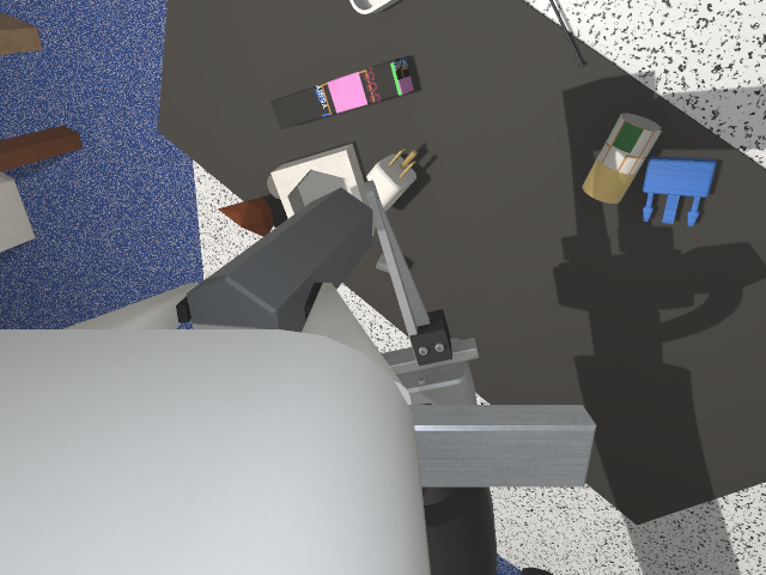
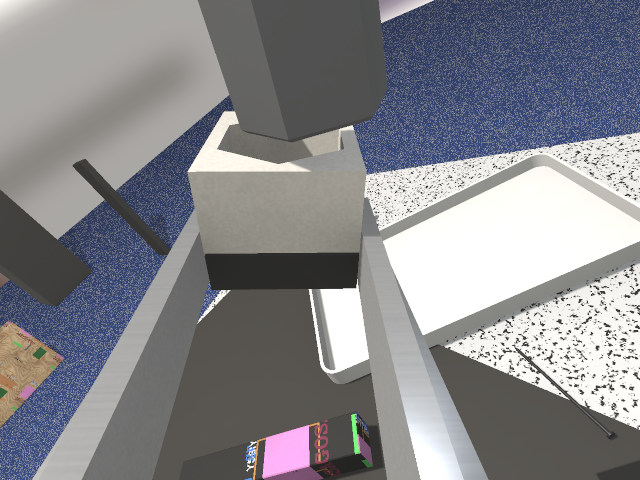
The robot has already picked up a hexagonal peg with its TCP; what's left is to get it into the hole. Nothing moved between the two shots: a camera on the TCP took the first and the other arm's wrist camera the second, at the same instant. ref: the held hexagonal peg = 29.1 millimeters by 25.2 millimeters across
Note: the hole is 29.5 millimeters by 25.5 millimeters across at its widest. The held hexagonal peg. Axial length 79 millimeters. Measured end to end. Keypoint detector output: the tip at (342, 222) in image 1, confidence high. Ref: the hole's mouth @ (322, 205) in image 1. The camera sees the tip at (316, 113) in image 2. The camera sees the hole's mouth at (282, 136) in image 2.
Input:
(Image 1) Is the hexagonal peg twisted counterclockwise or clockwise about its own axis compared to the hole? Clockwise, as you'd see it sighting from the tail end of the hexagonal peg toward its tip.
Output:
clockwise
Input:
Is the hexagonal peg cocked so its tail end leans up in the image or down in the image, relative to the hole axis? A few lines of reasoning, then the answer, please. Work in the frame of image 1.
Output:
Tip at (342, 222)
50 mm back along its center line: (284, 278)
If it were straight, that would be at (316, 271)
The difference has a component of 8.8 px down in the image
At about 3.07 px/mm, that's 8.8 / 3.07 = 2.9 mm
Its tail end leans asin(2.9 / 50) = 3° that way, so its tip points up in the image
So: down
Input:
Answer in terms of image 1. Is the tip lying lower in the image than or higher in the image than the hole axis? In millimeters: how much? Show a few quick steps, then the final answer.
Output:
Tip at (342, 222), hole at (322, 205)
Gap along the axis ≈ 7.1 mm
Pushed straight in, it lands at (345, 217)
Its miss has a component of 12.2 px down in the image
Scale that way ≈ 2.41 px/mm
Offset = 12.2 / 2.41 = 5.1 mm
So: lower, 5.1 mm
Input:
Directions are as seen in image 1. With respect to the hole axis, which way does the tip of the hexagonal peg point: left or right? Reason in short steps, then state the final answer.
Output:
Tip at (342, 222)
50 mm back along its center line: (284, 278)
If it were straight, that would be at (316, 271)
The difference has a component of 34.1 px left
At about 3.28 px/mm, that's 34.1 / 3.28 = 10.4 mm
Its tail end leans asin(10.4 / 50) = 12° that way, so its tip points right
So: right
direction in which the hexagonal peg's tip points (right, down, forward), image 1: [0.28, -0.45, 0.85]
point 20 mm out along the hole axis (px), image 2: (277, 32)
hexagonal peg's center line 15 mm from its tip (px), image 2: (297, 26)
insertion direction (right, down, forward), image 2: [-0.01, 0.83, 0.56]
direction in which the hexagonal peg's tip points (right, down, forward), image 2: [0.21, 0.81, 0.55]
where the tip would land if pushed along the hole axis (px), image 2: (316, 149)
